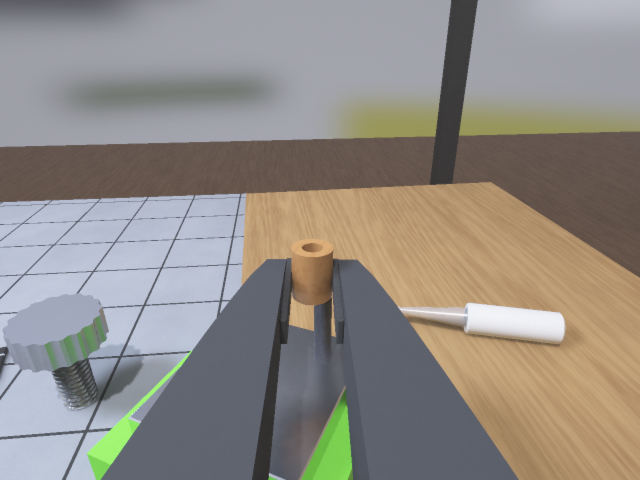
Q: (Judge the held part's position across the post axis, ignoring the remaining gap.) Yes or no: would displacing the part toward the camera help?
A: No
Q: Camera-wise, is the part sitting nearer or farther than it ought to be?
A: nearer
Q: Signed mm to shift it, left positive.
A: -4 mm
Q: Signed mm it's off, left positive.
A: 4 mm
